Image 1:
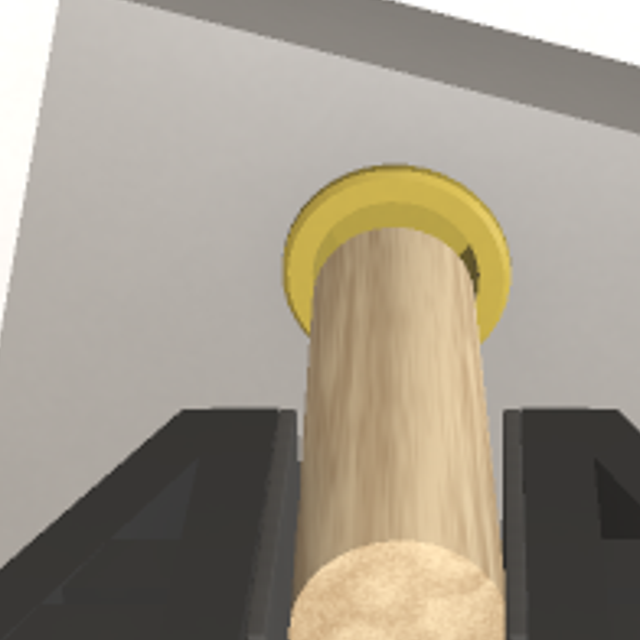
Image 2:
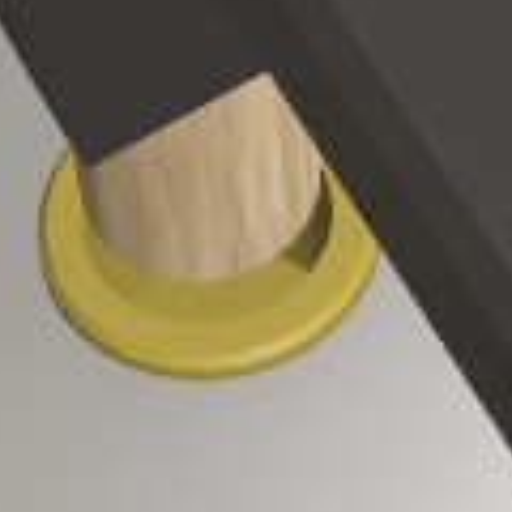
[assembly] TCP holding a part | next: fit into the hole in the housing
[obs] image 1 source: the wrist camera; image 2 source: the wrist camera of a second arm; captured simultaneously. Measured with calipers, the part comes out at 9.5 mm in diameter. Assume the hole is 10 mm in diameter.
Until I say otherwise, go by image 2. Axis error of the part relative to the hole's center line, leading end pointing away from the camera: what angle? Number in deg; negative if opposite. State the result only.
+3
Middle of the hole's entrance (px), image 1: (395, 278)
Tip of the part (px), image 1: (393, 301)
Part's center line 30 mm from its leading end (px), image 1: (399, 585)
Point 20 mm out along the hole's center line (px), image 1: (379, 443)
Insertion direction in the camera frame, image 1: [0.01, -0.47, 0.88]
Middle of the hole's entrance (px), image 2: (207, 215)
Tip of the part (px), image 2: (199, 174)
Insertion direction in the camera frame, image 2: [0.06, 0.51, 0.86]
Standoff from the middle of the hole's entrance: 3.1 mm
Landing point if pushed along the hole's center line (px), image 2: (206, 215)
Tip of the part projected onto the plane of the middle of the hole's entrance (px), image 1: (396, 279)
